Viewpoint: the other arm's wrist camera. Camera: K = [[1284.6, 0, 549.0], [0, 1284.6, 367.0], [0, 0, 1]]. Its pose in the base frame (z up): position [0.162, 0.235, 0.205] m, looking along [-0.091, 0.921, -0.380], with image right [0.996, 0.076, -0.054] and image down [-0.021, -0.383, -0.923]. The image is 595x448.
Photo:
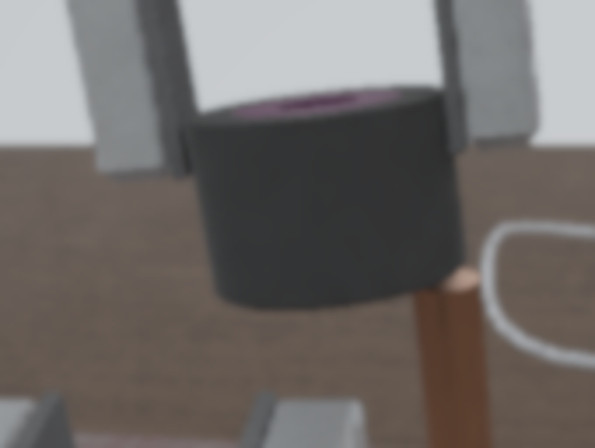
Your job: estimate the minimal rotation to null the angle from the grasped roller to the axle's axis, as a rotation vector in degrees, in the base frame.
[4, 3, 0]
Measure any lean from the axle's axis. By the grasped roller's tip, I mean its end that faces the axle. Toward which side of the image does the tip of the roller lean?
Right
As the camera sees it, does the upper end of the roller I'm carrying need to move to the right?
Yes
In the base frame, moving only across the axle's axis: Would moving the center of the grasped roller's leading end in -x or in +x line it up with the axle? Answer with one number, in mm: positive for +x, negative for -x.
11.8
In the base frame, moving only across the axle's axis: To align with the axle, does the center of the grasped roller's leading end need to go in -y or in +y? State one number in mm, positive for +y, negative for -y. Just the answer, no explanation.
3.1
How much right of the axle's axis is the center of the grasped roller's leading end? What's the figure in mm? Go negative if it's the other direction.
-12.2
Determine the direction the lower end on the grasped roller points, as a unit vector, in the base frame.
[0.05, -0.07, -1.00]
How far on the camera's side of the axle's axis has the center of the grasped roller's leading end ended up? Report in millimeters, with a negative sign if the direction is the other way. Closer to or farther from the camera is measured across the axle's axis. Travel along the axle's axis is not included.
0.5
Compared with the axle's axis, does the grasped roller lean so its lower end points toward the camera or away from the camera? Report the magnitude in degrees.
4° toward
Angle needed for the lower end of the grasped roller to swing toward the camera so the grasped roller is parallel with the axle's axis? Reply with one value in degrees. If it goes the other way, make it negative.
-4
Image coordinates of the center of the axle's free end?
(445, 280)
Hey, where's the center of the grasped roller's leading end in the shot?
(343, 277)
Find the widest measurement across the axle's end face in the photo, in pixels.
70
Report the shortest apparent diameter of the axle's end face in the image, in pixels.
22
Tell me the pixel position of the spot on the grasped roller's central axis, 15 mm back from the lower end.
(324, 153)
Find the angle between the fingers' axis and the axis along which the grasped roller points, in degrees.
0
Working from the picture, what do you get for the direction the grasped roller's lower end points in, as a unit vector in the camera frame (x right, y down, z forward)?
[0.10, 0.95, 0.31]
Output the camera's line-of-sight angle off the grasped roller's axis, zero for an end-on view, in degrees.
77
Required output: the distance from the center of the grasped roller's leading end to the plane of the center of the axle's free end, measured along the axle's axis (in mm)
1.7
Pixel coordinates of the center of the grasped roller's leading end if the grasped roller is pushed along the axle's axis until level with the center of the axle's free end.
(345, 291)
